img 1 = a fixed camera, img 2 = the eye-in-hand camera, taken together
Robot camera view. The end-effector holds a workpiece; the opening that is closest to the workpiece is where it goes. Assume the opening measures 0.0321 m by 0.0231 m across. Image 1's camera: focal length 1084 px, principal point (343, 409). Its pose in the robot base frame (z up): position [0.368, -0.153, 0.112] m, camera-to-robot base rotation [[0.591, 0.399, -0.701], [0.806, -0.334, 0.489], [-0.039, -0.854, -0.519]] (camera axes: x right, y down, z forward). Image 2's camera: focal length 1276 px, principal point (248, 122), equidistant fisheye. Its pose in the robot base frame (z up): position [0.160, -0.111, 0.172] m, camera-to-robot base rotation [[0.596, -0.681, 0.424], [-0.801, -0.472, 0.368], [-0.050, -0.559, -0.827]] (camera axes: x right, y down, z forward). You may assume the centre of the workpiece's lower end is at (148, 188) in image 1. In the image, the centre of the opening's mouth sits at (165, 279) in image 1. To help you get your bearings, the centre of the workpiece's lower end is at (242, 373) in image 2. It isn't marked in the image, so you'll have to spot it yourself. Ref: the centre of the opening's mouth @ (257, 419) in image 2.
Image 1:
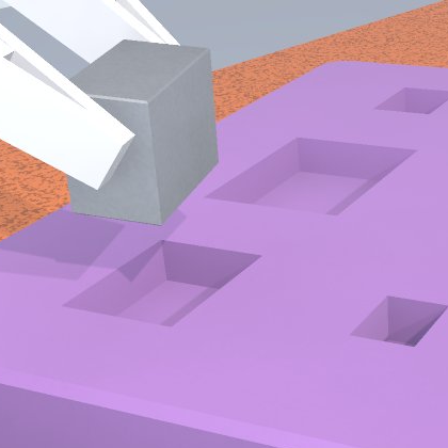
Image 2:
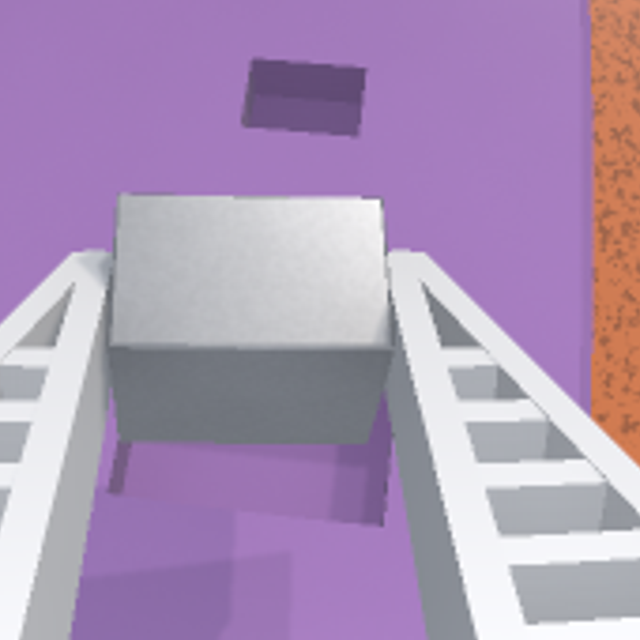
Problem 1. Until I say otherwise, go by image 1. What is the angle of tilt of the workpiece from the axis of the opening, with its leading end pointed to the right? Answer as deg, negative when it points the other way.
-1
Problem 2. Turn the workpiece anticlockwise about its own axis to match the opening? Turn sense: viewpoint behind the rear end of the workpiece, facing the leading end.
No
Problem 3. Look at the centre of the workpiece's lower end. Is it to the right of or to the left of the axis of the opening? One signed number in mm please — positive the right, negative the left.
-1
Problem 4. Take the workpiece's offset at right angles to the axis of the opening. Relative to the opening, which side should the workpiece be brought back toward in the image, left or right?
Right
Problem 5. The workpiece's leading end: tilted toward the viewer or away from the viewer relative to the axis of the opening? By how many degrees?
Away, 6°
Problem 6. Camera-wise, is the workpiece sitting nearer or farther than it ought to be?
farther
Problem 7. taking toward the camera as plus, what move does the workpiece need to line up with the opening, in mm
+1 mm
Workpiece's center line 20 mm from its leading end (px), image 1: (135, 77)
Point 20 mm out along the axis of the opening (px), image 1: (151, 174)
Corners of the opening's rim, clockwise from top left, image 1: (61, 306), (161, 239), (262, 255), (171, 327)
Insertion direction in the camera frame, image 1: [0.04, 0.85, 0.52]
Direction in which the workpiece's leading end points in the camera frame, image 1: [0.00, 0.79, 0.61]
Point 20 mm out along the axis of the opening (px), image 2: (249, 351)
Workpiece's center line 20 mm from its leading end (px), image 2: (250, 276)
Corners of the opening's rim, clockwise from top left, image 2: (141, 317), (401, 344), (383, 526), (107, 493)
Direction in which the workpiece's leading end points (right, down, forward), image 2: [-0.04, 0.61, 0.79]
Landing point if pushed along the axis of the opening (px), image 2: (250, 429)
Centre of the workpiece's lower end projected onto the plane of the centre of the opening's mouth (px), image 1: (161, 277)
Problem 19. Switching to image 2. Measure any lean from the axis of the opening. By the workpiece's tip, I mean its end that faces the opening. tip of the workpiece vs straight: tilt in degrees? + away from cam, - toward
-3°
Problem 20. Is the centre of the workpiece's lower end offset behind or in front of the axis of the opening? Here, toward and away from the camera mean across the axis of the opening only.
In front
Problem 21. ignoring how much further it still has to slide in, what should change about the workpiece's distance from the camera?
make it farther
